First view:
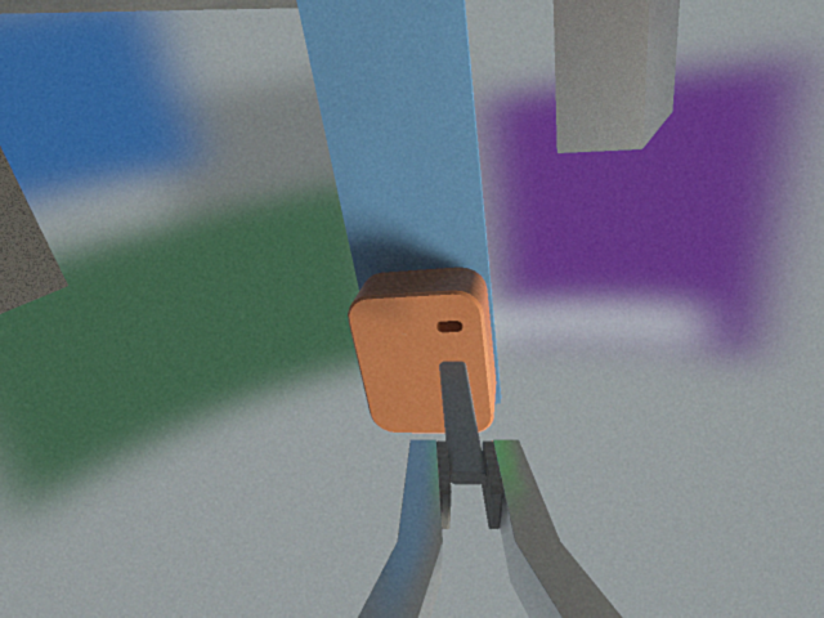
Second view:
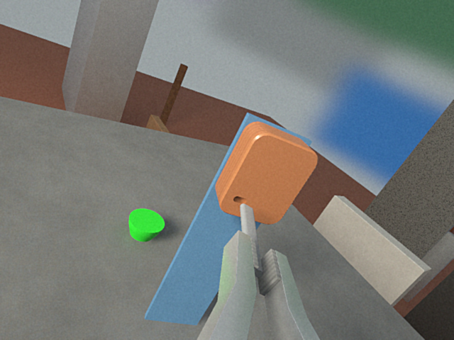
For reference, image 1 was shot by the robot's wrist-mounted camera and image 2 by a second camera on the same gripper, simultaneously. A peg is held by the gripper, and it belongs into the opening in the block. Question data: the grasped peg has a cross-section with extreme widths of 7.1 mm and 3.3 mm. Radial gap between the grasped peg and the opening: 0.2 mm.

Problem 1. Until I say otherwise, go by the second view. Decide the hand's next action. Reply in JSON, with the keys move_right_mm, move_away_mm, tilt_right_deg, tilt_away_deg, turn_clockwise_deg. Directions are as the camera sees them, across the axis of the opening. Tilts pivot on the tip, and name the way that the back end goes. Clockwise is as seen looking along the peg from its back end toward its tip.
{"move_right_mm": -1.6, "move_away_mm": 4.4, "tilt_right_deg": 8, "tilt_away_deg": 7, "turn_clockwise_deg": -9}
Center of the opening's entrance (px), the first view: (449, 326)
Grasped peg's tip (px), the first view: (452, 366)
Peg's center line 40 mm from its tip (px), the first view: (467, 477)
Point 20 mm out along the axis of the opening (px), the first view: (439, 366)
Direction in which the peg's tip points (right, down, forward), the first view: [0.00, -0.43, 0.90]
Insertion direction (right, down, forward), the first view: [0.18, -0.46, 0.87]
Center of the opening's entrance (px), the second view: (240, 200)
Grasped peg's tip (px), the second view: (246, 208)
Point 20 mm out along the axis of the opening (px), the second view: (249, 224)
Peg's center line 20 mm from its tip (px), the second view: (249, 234)
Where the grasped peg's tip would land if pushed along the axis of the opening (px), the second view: (240, 192)
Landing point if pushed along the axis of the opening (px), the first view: (458, 339)
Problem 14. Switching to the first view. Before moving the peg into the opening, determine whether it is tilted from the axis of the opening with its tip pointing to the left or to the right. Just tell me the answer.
Left
